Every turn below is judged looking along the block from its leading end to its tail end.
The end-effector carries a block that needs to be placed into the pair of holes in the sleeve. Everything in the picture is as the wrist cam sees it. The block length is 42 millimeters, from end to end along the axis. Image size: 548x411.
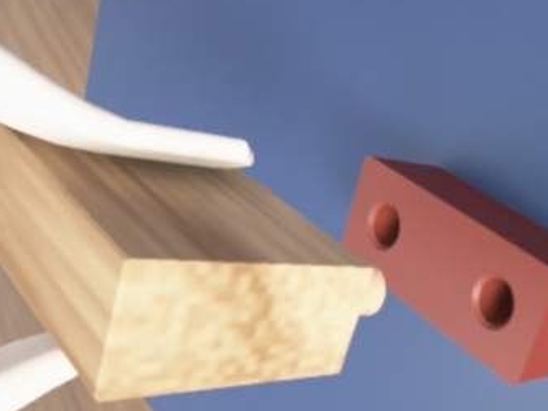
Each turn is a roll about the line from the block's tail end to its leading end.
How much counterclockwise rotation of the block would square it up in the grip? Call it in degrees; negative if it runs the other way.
-24
